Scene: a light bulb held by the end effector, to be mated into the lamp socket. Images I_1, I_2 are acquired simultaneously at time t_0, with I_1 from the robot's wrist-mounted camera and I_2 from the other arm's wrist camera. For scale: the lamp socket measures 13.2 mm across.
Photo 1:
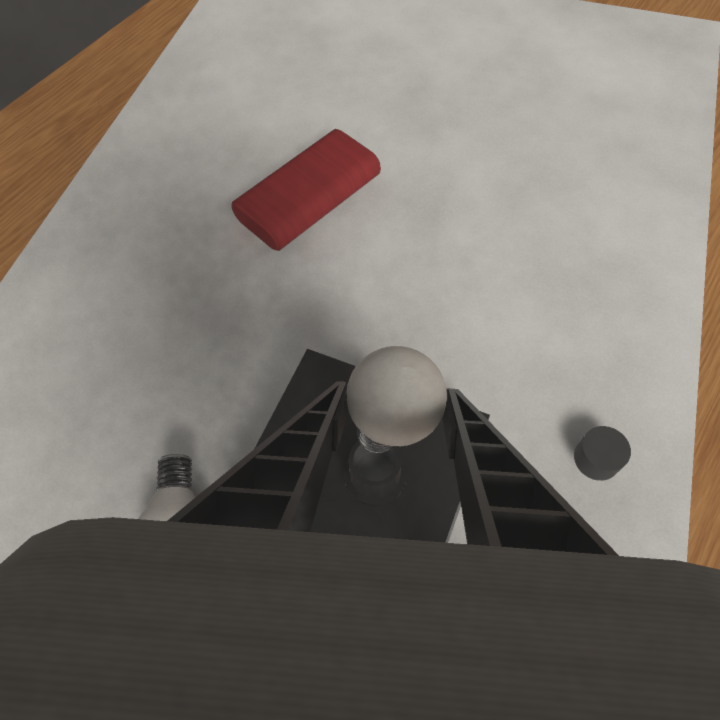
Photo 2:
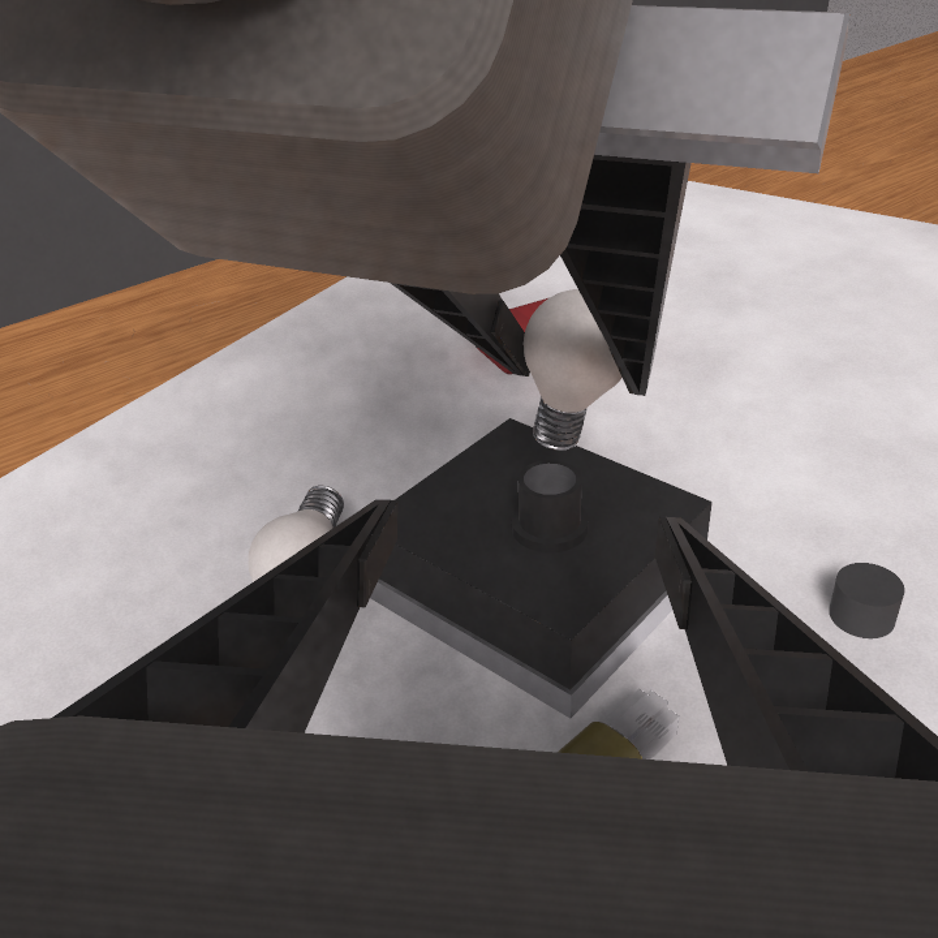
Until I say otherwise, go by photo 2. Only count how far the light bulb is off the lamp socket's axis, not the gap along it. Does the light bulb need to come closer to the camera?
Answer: Yes.
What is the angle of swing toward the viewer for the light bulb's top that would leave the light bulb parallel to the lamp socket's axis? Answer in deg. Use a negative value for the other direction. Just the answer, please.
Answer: -2.6
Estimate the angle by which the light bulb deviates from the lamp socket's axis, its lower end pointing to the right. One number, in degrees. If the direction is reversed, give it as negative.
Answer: -10.8
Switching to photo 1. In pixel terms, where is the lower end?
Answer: x=376, y=434
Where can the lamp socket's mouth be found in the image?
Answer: x=375, y=459
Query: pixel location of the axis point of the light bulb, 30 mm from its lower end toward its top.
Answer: x=399, y=390
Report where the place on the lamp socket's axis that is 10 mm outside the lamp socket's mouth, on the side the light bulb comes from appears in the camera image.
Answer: x=374, y=448
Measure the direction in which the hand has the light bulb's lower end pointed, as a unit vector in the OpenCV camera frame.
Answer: [-0.17, 0.47, 0.87]
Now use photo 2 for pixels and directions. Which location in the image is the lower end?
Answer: x=555, y=436
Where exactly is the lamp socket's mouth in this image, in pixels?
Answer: x=549, y=478
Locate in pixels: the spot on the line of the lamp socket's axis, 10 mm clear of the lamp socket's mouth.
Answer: x=549, y=446
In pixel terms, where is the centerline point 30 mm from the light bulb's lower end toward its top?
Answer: x=581, y=333
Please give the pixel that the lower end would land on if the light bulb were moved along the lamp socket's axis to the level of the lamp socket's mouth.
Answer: x=555, y=469
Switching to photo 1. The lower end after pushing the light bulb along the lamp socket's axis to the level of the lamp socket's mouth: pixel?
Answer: x=376, y=447
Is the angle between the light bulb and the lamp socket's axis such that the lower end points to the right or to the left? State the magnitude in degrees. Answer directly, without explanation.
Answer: Left, 11.1°
